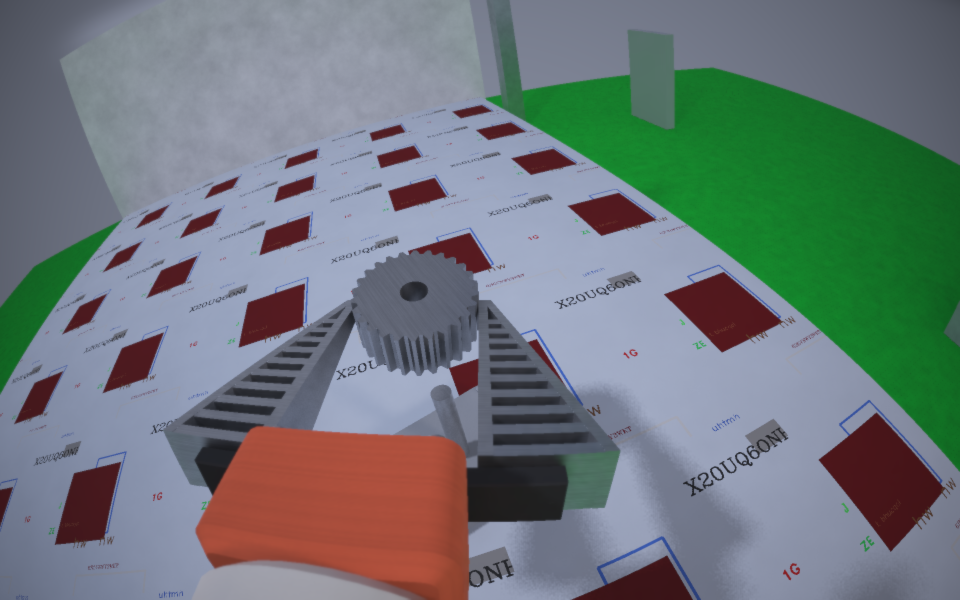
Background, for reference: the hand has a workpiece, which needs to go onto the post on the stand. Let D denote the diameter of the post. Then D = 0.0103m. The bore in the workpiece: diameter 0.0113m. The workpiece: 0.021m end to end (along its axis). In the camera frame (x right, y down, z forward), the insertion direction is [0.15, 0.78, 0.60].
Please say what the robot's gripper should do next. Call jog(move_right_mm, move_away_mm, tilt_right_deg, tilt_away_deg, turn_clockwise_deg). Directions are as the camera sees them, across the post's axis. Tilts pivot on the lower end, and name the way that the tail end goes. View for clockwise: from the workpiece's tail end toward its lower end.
jog(0.2, -2.0, -6, 10, 0)

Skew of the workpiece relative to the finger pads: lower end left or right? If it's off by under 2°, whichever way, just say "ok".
ok

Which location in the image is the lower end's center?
(419, 327)

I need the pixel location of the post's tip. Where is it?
(440, 392)

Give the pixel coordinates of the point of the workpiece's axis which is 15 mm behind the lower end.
(415, 302)

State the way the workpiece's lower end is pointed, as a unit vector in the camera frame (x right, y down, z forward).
[0.00, 0.70, 0.71]

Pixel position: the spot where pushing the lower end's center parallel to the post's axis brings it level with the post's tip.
(439, 389)
